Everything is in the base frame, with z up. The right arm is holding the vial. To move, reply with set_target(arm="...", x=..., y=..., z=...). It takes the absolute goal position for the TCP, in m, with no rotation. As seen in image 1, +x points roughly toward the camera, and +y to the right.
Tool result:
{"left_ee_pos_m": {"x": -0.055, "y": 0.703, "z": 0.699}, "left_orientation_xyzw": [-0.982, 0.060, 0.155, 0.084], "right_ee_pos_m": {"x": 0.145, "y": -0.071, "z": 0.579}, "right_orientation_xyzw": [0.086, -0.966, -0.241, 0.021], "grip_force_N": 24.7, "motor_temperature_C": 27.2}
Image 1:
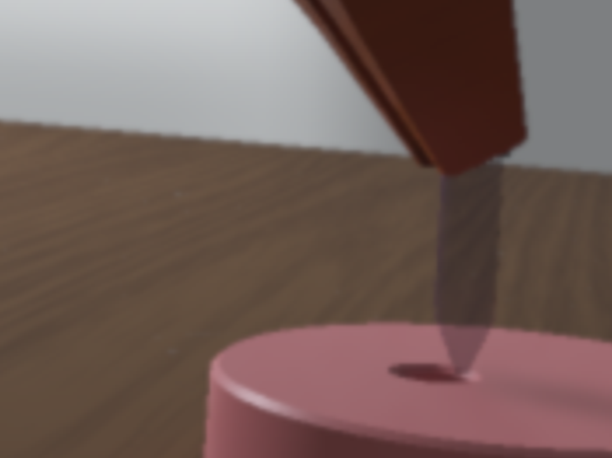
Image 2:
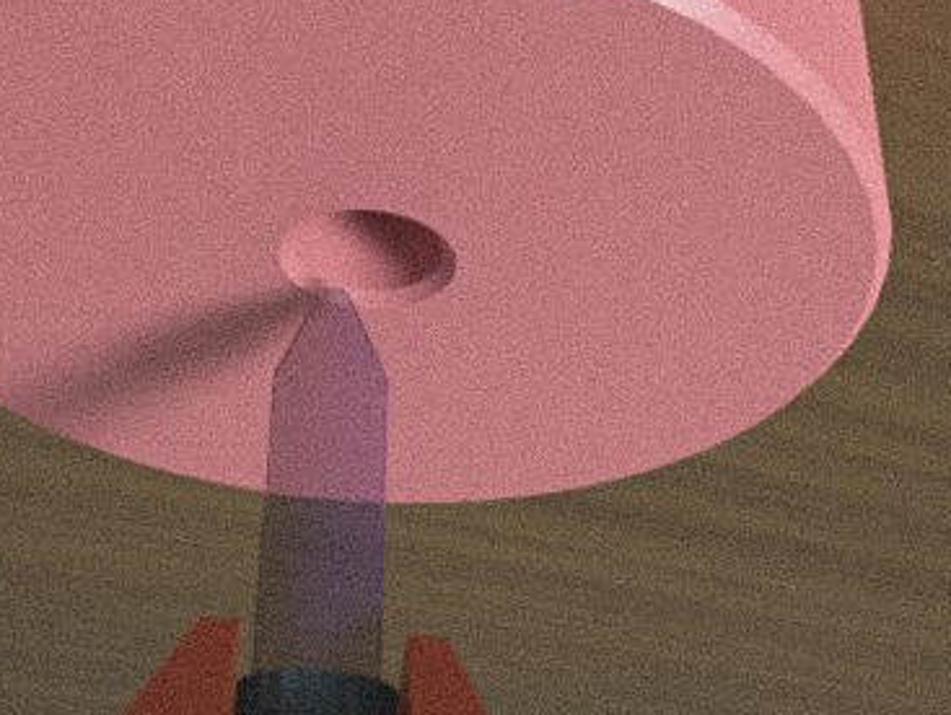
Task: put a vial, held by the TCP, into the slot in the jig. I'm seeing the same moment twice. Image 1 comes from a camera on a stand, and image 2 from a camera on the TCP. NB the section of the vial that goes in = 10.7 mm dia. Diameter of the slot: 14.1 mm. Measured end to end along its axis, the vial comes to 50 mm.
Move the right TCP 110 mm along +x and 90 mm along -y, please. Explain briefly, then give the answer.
Now at {"x": 0.145, "y": -0.071, "z": 0.579}
Move by {"x": 0.110, "y": -0.090, "z": 0.000}
x: 0.145 + 0.110 = 0.255
y: -0.071 - 0.090 = -0.161
z: 0.579 + 0.000 = 0.579
Answer: set_target(arm="right", x=0.255, y=-0.161, z=0.579)
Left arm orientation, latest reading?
[-0.982, 0.060, 0.155, 0.084]
